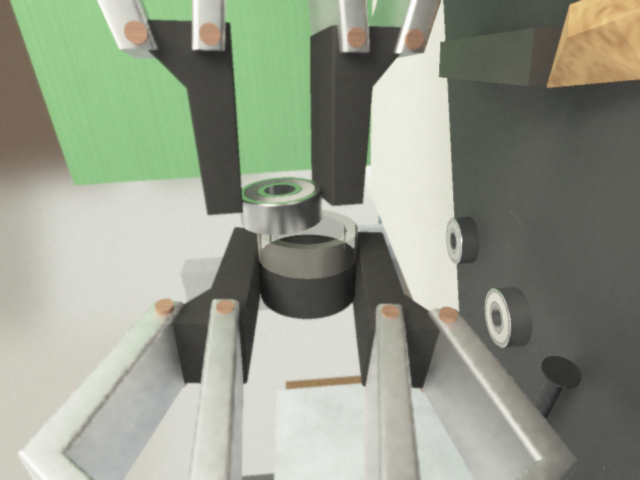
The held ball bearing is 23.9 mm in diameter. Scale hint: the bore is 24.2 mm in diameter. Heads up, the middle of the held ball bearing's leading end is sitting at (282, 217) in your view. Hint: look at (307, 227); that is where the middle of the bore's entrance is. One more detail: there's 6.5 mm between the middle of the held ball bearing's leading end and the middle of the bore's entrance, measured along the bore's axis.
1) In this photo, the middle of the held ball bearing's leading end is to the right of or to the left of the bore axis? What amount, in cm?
left, 0.76 cm
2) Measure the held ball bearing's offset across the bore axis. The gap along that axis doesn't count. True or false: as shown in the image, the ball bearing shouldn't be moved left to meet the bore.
True
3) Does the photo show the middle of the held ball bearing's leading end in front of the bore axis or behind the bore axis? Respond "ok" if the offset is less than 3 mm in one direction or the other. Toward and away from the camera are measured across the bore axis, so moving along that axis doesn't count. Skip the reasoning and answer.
in front
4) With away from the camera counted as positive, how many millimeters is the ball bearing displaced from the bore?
-7.8 mm
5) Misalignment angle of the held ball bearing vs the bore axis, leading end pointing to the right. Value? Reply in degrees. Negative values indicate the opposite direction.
+3
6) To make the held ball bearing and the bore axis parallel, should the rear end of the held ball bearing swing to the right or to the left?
right
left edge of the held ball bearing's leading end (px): (241, 220)
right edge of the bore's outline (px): (345, 226)
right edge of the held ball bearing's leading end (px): (322, 214)
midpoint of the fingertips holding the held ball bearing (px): (281, 199)
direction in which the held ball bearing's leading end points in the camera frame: [0.05, 0.90, 0.43]
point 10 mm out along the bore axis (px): (307, 197)
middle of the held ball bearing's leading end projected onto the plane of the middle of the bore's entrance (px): (283, 237)
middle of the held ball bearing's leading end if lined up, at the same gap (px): (307, 207)
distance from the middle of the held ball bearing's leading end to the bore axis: 1.09 cm
